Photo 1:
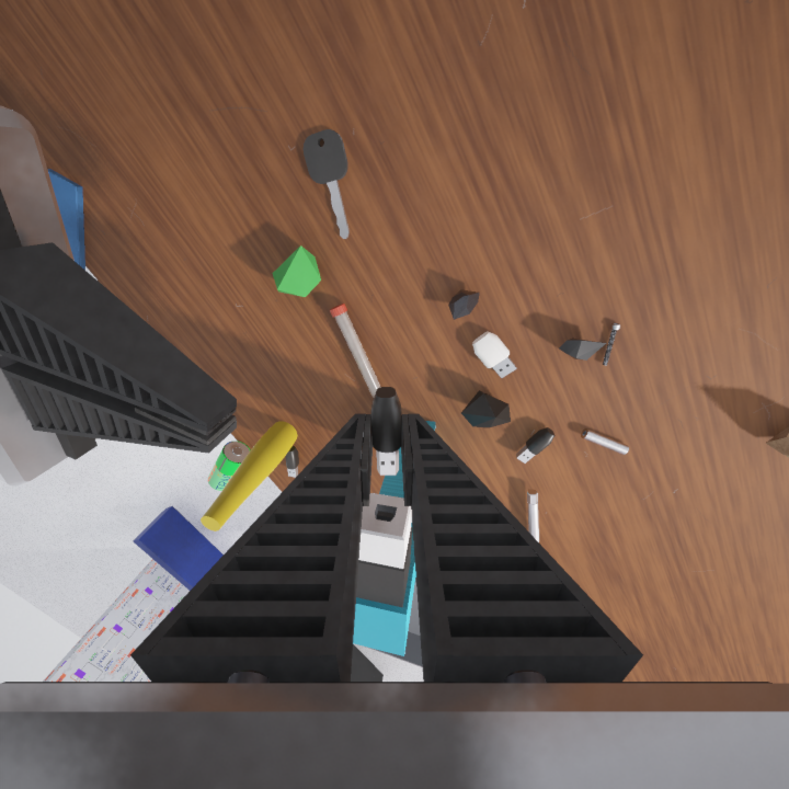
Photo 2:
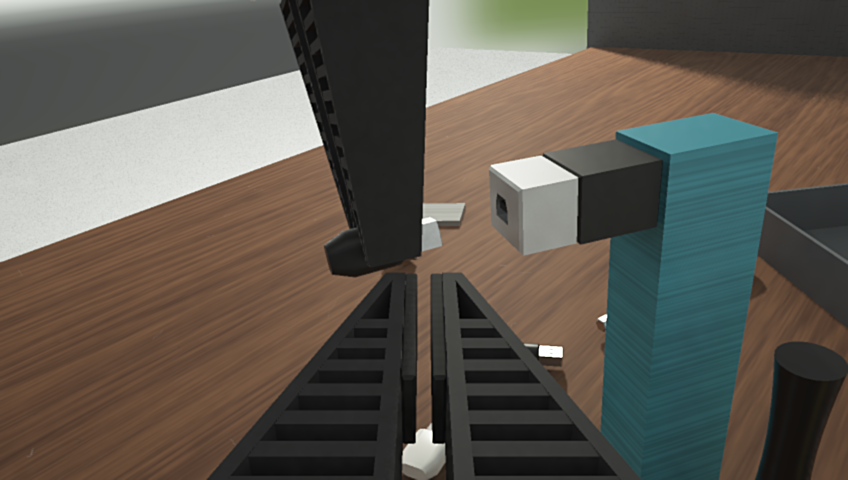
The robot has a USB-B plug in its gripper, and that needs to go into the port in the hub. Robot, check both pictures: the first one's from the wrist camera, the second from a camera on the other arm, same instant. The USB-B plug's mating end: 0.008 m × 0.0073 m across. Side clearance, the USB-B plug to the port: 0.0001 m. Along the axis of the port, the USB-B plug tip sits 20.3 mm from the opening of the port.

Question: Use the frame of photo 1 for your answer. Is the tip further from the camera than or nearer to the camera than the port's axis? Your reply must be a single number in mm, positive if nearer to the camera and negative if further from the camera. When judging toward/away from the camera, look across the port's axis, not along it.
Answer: -2.8
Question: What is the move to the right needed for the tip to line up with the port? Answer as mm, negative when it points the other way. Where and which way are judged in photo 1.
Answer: -1.1
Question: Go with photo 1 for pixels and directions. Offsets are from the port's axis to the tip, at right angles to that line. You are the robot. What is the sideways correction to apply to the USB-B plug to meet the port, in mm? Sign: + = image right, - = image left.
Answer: -1.1 mm
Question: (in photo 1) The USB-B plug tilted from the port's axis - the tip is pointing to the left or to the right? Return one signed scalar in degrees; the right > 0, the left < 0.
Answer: 1
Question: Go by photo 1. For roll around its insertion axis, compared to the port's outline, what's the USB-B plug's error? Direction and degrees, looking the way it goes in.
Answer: Counterclockwise 12°
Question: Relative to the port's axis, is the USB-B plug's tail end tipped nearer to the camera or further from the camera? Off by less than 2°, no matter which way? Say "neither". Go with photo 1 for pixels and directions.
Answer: Further
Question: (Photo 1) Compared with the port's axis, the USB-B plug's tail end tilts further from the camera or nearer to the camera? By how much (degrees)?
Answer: Further, 3°
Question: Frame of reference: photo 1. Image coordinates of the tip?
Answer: (388, 469)
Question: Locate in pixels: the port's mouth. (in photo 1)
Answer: (385, 512)
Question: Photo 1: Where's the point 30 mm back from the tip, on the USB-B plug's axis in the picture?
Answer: (386, 397)
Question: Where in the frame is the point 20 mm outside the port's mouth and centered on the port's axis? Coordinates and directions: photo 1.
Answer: (385, 475)
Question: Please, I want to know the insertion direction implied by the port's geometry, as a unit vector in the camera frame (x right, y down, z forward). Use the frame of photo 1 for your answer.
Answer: [0.00, 0.87, 0.50]
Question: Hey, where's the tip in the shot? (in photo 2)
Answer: (436, 230)
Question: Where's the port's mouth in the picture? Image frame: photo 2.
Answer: (501, 208)
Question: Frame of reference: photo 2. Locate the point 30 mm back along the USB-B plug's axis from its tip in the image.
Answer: (334, 258)
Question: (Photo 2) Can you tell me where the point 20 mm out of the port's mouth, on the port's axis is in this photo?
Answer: (437, 221)
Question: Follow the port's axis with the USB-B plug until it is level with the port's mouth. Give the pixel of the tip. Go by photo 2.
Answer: (501, 216)
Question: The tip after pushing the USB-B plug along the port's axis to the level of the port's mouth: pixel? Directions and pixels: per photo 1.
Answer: (388, 507)
